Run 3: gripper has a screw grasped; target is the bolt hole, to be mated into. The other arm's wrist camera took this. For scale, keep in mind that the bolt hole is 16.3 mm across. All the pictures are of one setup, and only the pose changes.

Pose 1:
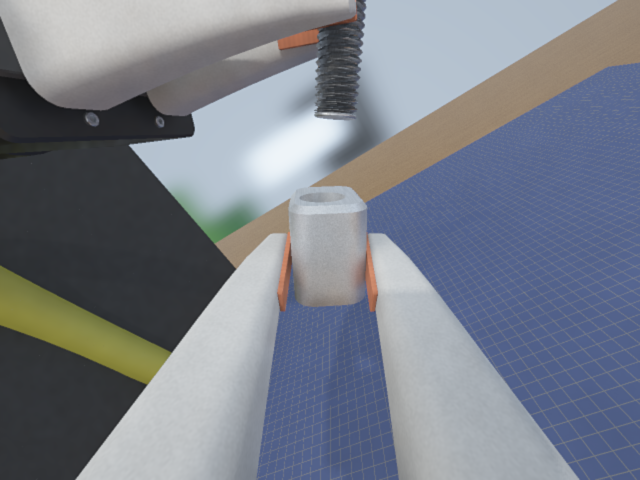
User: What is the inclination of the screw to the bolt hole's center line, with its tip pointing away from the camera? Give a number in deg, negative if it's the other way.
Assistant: -2
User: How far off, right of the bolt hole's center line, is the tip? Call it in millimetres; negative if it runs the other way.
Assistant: 5.2
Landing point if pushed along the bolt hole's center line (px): (336,189)
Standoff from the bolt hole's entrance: 26.1 mm

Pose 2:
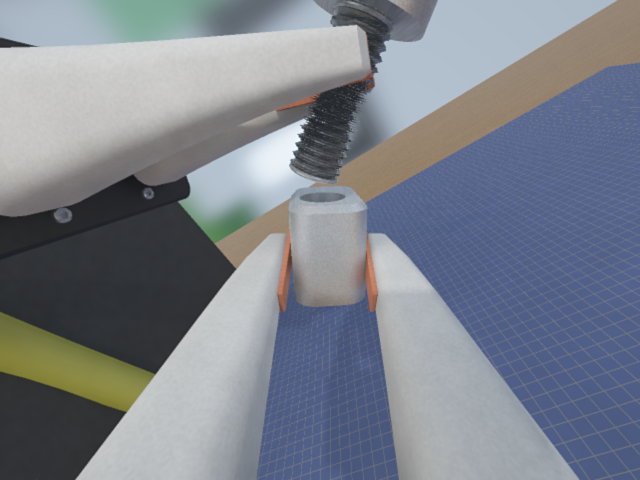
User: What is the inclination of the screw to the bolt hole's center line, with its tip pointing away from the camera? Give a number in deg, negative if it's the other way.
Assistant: 6
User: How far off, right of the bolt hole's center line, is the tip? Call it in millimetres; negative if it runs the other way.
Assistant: -2.8
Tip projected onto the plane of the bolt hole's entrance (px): (314,205)
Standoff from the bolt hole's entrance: 9.5 mm

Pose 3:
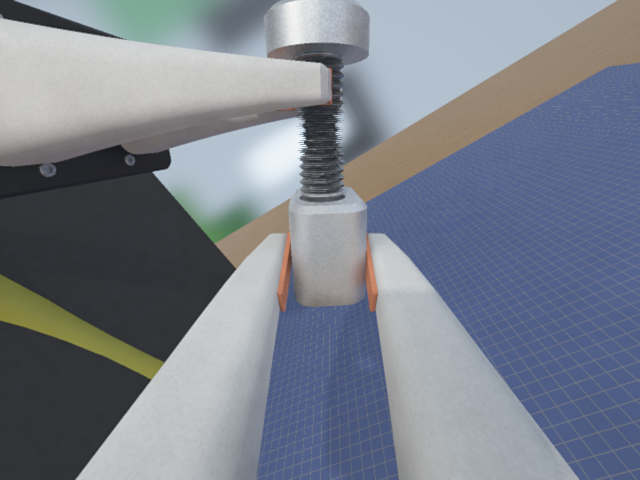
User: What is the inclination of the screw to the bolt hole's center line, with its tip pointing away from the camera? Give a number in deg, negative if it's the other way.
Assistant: 0
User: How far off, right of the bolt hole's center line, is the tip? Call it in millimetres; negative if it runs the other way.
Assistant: 0.0
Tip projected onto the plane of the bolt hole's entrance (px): (322,196)
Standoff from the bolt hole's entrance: 1.2 mm

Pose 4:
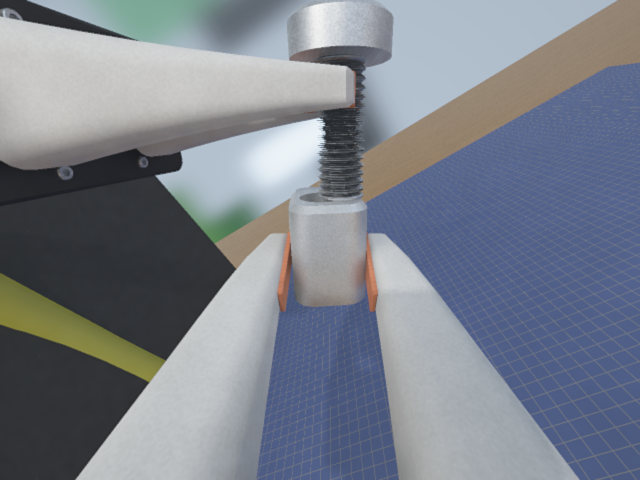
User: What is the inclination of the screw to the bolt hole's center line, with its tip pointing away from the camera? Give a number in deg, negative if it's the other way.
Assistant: 0
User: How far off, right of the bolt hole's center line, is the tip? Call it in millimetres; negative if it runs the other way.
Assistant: 6.5
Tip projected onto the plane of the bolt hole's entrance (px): (341,197)
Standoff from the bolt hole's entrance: 0.2 mm

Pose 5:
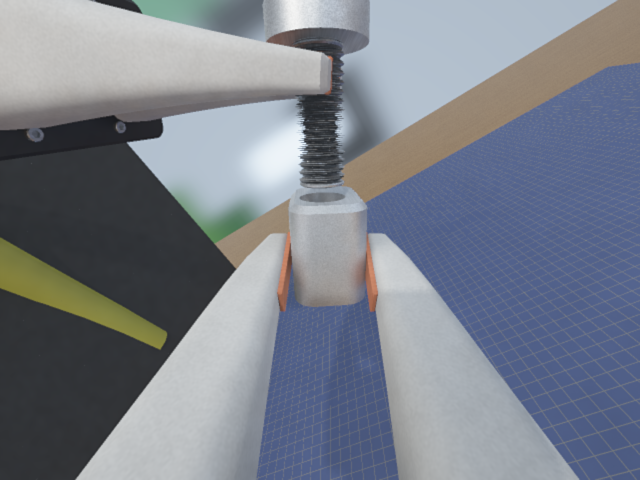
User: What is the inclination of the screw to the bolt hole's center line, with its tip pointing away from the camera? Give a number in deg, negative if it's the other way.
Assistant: 0
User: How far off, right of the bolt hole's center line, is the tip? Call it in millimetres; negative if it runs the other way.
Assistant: 0.0
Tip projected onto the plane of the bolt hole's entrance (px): (322,196)
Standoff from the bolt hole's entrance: 4.4 mm

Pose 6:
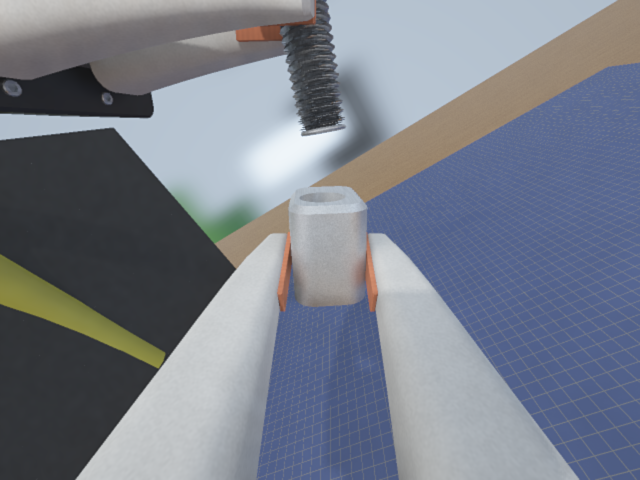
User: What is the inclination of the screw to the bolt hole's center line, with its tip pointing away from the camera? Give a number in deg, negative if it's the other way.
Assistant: -2
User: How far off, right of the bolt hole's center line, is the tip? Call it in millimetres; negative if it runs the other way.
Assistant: 1.1
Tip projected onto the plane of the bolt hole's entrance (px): (325,195)
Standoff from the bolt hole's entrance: 21.3 mm

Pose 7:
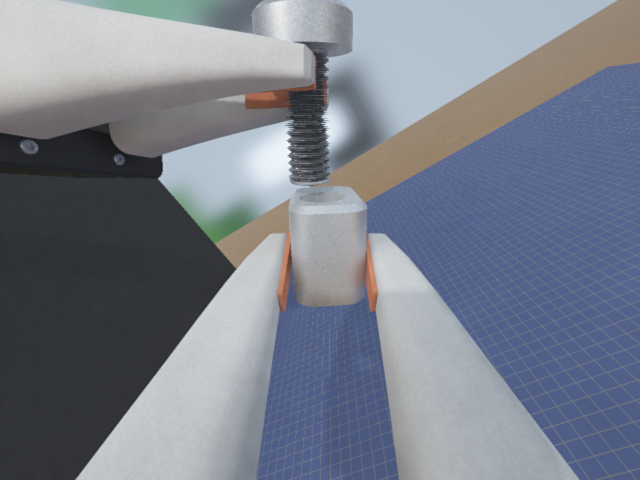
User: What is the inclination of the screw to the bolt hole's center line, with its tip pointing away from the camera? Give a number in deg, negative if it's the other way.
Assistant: 4
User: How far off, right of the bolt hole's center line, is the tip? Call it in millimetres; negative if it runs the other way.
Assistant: -4.3
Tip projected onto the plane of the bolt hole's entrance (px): (310,192)
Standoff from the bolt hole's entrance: 4.2 mm

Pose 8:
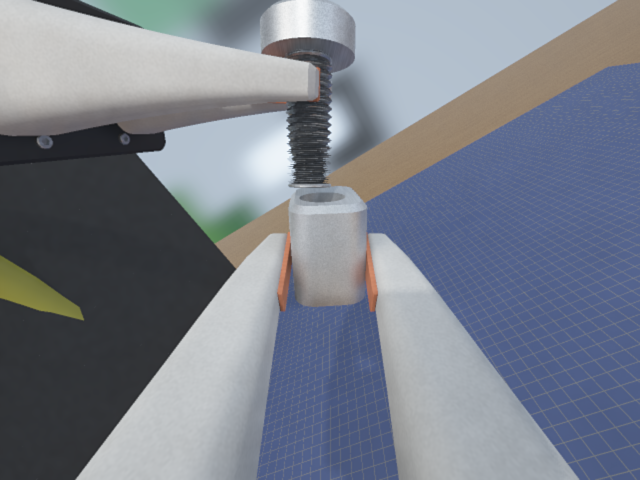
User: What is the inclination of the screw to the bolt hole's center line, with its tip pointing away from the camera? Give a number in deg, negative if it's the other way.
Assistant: -8
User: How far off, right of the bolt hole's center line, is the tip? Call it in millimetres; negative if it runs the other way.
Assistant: -4.4
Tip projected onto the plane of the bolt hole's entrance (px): (310,195)
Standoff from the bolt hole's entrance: 3.1 mm
